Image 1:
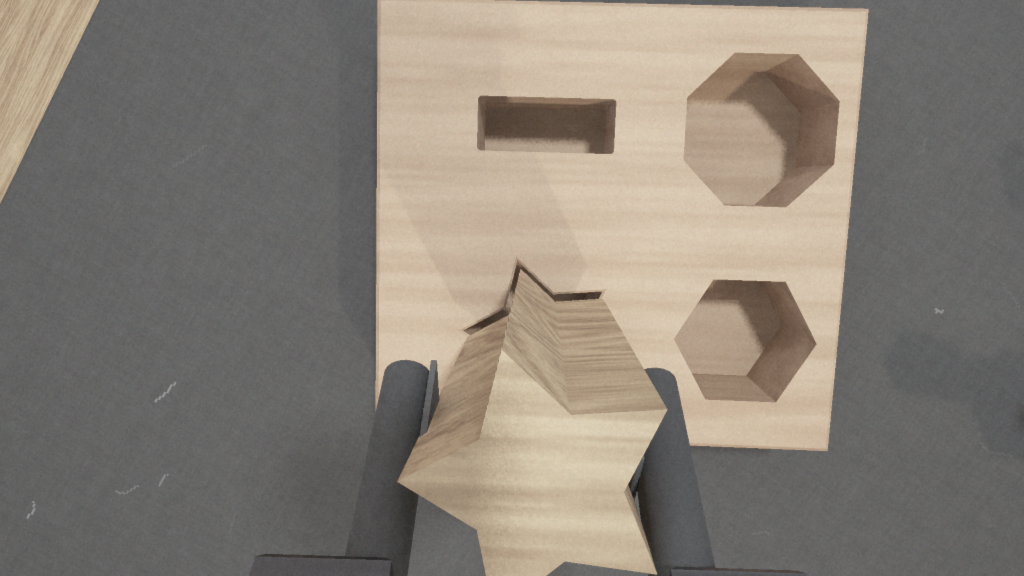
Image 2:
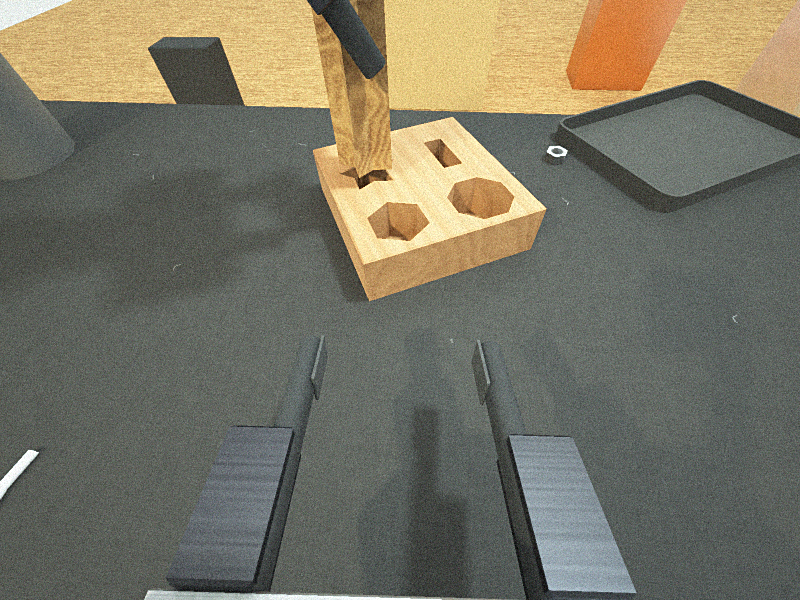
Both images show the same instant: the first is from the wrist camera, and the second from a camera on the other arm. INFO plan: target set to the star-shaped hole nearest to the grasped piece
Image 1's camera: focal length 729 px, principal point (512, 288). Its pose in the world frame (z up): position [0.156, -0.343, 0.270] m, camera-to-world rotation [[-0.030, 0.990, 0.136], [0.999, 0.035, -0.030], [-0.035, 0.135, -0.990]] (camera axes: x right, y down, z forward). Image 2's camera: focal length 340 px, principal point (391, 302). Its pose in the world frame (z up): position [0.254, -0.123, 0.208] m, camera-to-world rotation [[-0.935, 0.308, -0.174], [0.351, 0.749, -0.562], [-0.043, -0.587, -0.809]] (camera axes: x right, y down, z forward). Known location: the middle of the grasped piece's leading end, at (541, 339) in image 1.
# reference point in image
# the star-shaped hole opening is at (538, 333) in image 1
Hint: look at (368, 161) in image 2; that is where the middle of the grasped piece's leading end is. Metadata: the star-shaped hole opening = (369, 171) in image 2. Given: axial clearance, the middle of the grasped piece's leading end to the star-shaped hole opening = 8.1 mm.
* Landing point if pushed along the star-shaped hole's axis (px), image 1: (541, 333)
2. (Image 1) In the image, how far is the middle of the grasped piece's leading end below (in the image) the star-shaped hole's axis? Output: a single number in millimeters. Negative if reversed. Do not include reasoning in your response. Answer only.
0
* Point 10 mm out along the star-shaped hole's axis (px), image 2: (367, 158)
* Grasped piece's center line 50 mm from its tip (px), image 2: (359, 83)
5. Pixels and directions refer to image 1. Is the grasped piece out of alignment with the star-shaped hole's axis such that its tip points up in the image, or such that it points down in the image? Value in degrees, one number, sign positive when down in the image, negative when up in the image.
0
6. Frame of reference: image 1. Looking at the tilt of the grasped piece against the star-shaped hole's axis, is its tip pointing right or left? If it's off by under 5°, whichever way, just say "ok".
ok
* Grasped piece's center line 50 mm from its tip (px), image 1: (541, 388)
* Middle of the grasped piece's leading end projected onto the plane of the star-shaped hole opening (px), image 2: (369, 171)
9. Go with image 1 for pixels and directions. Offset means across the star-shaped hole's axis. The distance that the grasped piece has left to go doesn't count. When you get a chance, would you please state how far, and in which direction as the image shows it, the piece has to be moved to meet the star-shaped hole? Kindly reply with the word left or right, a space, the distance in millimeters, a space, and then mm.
left 1 mm
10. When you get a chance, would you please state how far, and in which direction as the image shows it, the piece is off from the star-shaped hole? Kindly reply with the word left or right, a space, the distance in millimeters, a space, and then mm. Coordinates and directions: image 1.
right 1 mm
